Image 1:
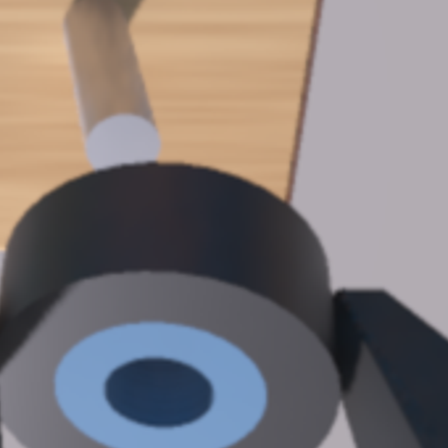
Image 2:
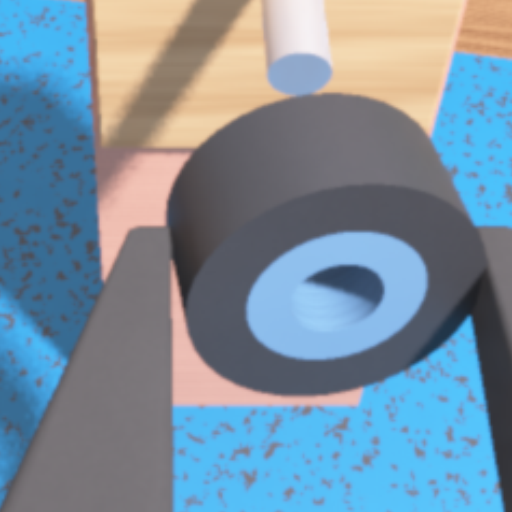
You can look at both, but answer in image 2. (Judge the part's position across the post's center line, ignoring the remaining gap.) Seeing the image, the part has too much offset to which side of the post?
The left
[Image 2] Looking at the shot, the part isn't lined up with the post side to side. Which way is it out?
Left
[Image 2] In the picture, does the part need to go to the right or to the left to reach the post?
It needs to go to the right.
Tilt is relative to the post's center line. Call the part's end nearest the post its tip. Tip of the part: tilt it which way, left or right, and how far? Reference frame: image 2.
10° to the right
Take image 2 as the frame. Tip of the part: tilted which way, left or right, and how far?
10° to the left
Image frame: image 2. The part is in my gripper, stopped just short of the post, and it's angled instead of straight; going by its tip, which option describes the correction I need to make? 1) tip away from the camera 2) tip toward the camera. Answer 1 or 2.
2
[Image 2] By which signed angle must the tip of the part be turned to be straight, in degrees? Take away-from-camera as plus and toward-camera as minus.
-10°
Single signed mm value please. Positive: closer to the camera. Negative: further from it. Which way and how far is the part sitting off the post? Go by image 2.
2.7
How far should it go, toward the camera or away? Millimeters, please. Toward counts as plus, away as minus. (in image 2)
-2.7 mm
